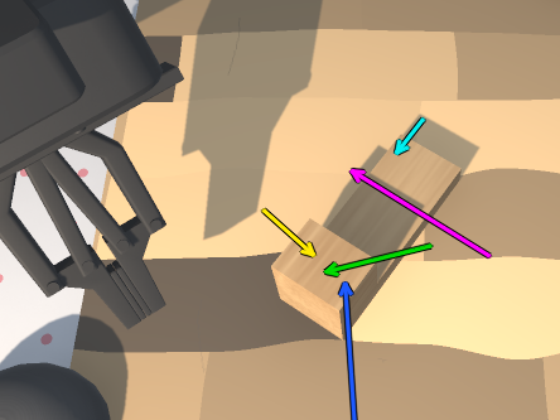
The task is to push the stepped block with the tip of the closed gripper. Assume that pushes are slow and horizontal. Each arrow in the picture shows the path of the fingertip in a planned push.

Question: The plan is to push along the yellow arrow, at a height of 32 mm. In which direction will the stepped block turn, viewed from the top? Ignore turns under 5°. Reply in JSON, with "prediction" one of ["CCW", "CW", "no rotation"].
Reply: {"prediction": "CCW"}
